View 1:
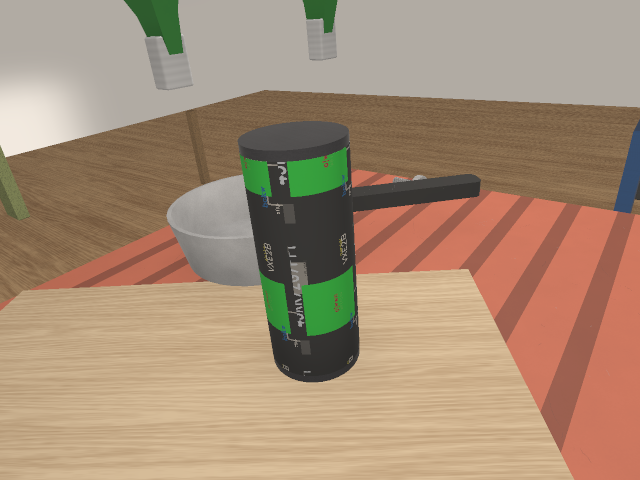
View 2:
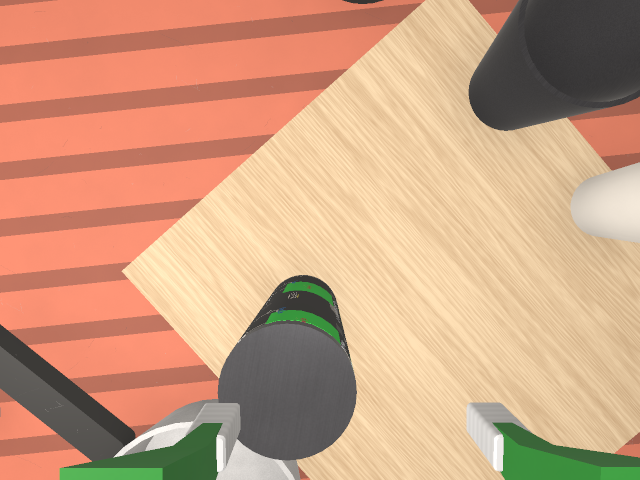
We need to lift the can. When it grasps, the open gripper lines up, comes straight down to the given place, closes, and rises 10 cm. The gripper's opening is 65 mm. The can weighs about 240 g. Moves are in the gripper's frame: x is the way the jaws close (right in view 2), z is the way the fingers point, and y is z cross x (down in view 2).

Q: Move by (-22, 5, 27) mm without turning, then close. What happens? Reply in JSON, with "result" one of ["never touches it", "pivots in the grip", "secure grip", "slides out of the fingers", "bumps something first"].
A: {"result": "never touches it"}

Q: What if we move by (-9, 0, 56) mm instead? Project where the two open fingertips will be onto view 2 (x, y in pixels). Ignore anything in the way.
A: (247, 348) and (392, 348)

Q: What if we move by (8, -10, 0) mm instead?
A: (269, 383) and (495, 383)

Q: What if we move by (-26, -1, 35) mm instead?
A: (193, 364) and (360, 364)
